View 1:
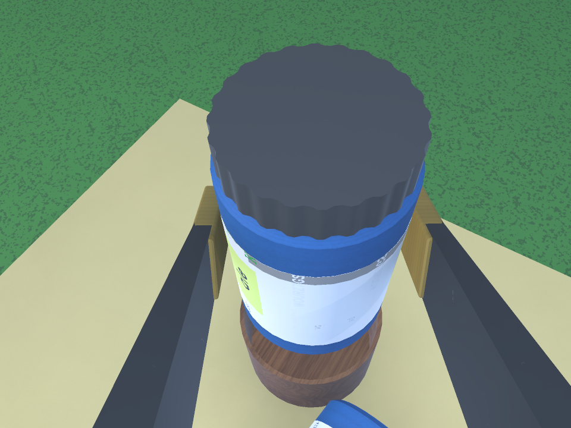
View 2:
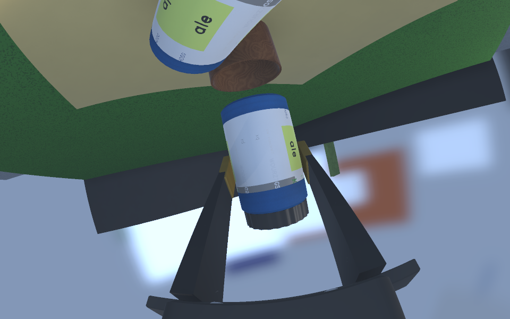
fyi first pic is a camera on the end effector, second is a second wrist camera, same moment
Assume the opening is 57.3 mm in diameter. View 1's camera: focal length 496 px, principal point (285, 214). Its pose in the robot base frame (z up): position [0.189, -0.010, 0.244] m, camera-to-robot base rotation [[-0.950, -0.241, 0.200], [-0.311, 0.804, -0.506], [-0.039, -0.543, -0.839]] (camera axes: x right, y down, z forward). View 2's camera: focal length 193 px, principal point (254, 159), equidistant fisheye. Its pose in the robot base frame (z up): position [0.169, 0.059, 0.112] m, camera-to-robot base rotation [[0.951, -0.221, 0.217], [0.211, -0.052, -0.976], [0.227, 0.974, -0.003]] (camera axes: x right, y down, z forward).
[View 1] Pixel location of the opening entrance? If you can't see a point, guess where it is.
(310, 311)
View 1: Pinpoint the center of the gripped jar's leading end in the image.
(311, 286)
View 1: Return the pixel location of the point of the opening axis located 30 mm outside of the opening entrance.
(310, 281)
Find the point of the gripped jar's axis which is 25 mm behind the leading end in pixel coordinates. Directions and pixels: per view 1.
(312, 256)
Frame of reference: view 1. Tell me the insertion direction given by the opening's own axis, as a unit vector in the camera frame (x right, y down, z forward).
[0.04, 0.54, 0.84]
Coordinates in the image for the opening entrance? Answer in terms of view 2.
(246, 77)
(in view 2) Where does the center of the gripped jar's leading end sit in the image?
(253, 105)
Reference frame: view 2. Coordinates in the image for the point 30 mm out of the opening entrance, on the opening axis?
(254, 110)
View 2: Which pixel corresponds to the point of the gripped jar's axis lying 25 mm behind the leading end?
(259, 134)
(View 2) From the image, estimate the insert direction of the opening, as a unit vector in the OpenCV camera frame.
[-0.23, -0.97, 0.00]
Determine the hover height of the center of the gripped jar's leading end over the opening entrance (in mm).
26
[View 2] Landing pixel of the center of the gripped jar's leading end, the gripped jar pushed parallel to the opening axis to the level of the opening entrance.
(246, 77)
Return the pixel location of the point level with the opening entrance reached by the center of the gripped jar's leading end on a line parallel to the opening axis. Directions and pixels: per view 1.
(311, 312)
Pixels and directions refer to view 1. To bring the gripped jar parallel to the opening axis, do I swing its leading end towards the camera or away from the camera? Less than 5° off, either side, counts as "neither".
neither
